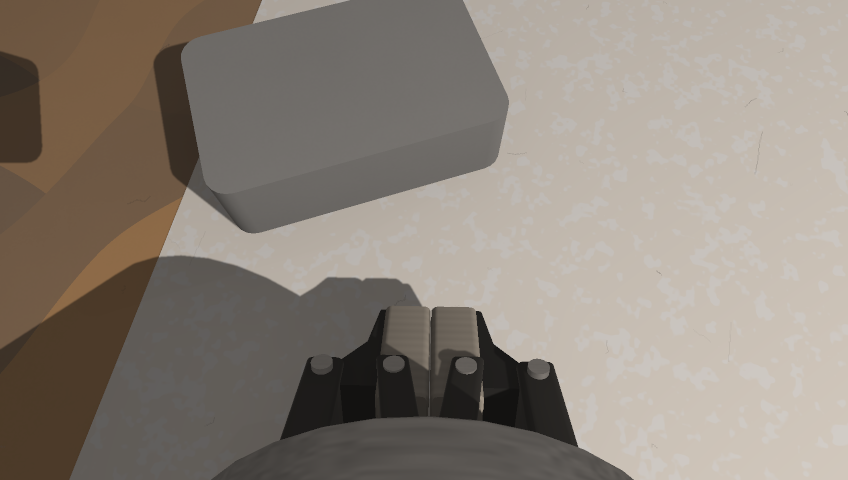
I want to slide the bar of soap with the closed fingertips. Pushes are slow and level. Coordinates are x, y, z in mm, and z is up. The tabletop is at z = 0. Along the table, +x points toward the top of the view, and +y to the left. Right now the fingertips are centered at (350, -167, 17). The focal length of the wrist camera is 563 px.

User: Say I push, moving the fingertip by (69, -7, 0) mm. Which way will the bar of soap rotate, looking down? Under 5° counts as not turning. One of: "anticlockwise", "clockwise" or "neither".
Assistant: anticlockwise

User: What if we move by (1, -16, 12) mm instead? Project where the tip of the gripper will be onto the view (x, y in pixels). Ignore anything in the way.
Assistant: (500, 319)

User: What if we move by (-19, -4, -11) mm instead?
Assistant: (447, 419)
